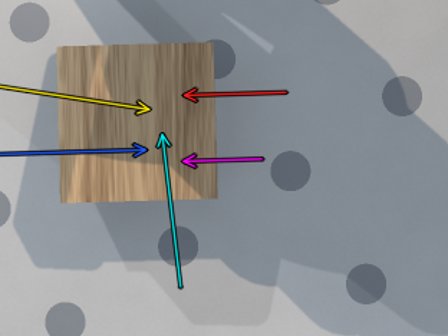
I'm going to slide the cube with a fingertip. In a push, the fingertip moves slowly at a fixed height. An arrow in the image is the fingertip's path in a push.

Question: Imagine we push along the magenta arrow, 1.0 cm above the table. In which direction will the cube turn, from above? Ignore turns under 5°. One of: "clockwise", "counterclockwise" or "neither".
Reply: clockwise
